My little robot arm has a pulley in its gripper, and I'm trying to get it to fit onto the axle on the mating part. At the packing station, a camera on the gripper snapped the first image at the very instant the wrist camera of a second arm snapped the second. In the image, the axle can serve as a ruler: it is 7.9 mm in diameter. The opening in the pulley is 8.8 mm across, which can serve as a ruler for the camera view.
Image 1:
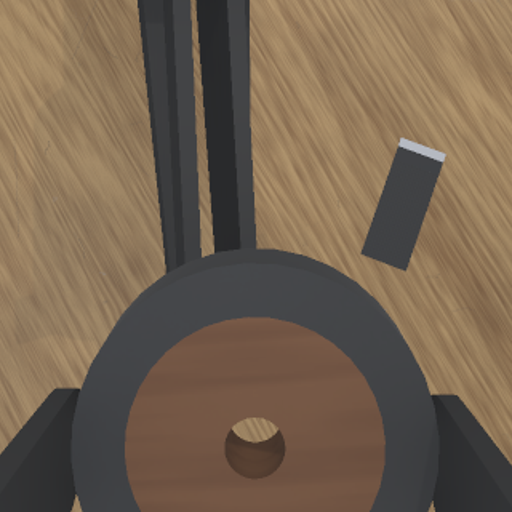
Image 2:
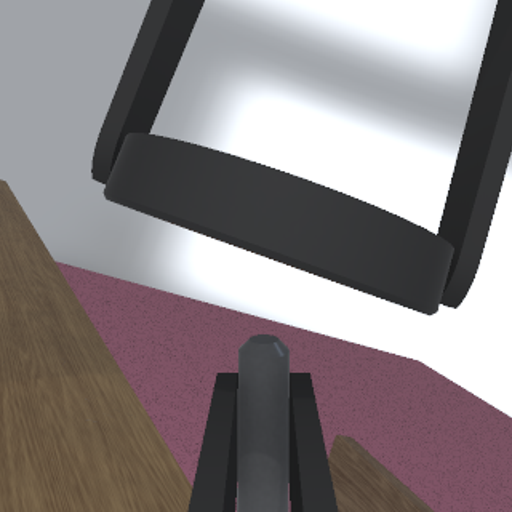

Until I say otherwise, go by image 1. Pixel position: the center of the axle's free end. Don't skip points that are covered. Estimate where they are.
[234, 394]

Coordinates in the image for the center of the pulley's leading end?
[255, 414]

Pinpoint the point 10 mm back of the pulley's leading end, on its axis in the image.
[254, 448]

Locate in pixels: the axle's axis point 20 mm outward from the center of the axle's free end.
[272, 426]

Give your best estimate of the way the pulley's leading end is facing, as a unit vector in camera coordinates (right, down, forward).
[0.00, 0.02, 1.00]

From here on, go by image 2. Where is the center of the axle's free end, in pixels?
[263, 339]

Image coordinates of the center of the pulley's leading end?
[265, 256]

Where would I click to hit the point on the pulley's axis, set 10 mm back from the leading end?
[285, 195]

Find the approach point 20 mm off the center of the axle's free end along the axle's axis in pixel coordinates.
[264, 207]

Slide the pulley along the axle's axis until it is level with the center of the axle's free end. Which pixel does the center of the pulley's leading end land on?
[264, 338]

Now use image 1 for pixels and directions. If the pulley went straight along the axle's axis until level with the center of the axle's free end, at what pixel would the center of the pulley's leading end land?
[233, 396]

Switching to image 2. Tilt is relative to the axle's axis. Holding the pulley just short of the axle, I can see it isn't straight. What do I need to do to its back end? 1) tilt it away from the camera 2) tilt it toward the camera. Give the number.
2

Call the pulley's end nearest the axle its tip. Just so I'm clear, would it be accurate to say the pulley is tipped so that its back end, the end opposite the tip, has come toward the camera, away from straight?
No

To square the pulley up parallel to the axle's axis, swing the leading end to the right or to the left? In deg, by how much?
19° right

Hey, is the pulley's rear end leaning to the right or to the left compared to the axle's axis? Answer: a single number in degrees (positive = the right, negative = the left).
19

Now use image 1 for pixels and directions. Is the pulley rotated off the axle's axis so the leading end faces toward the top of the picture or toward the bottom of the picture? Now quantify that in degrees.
12° up

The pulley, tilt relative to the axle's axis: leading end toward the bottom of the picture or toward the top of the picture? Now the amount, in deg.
12° up
